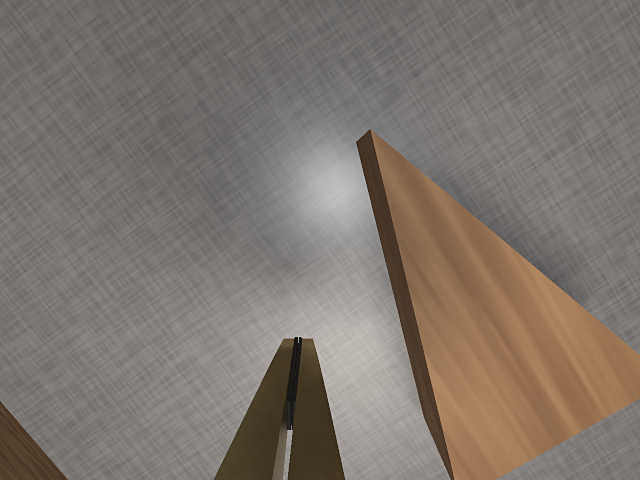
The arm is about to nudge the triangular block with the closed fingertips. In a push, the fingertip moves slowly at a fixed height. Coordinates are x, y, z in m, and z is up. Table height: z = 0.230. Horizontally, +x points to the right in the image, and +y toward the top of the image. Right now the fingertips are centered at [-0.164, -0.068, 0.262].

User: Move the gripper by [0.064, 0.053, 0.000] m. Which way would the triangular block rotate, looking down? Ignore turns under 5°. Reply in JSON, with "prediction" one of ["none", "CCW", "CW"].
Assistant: {"prediction": "CW"}

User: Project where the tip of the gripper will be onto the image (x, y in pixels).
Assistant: [508, 181]

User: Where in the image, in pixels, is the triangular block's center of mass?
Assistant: [475, 319]

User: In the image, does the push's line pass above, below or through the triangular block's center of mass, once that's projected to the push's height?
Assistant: Above it

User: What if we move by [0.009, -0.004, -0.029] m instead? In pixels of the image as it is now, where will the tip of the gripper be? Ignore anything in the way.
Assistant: [325, 328]
